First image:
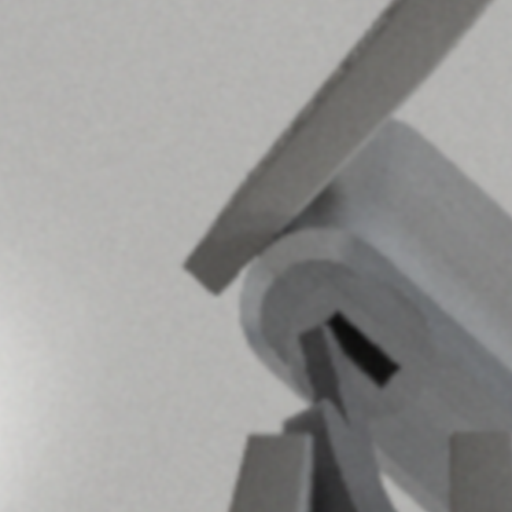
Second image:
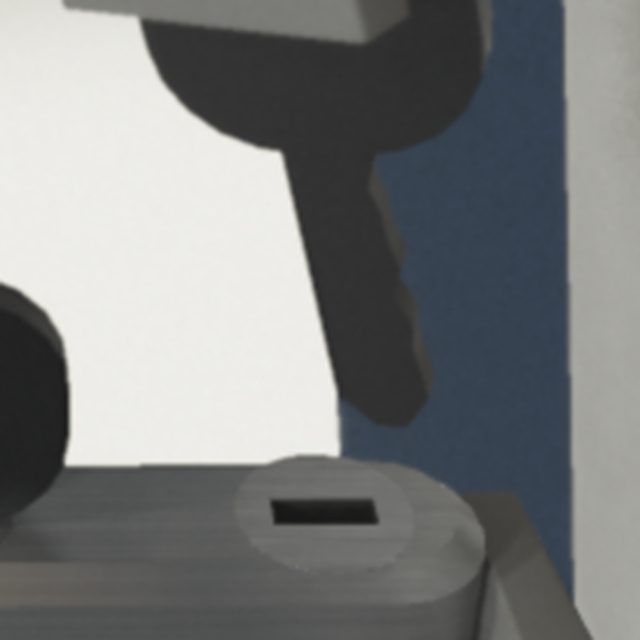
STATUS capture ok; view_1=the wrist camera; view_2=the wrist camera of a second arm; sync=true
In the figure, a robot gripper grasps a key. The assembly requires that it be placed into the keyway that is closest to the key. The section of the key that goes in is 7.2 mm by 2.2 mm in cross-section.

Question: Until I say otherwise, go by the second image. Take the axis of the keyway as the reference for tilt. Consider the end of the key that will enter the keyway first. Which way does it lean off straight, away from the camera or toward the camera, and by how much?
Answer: Away from the camera, 6.4°
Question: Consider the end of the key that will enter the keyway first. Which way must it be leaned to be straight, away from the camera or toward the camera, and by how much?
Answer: Toward the camera, 6.4°
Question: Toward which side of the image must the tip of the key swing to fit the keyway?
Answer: Left
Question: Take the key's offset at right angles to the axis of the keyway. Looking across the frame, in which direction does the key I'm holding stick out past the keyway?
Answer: To the right.
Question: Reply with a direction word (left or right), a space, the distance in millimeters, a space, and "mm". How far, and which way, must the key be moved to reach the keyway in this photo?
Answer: left 4.3 mm
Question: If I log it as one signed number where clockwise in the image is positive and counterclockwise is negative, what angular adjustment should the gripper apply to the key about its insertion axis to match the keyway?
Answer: -21.2°
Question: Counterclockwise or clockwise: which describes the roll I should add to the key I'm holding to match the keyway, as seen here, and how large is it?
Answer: Counterclockwise, 21.2°.
